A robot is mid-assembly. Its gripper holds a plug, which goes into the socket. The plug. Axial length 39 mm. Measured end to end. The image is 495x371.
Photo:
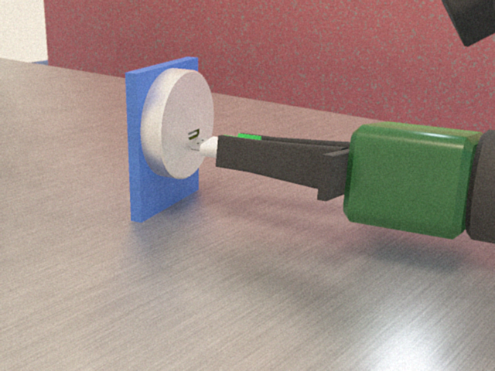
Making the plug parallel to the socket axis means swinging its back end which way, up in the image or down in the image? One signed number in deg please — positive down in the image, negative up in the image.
0
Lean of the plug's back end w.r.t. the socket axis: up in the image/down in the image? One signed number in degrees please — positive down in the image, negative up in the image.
0
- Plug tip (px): (194, 144)
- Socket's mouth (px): (193, 134)
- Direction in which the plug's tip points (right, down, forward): [-0.90, -0.15, 0.40]
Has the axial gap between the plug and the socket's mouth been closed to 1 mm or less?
Yes
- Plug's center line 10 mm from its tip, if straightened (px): (208, 146)
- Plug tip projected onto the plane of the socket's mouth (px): (194, 144)
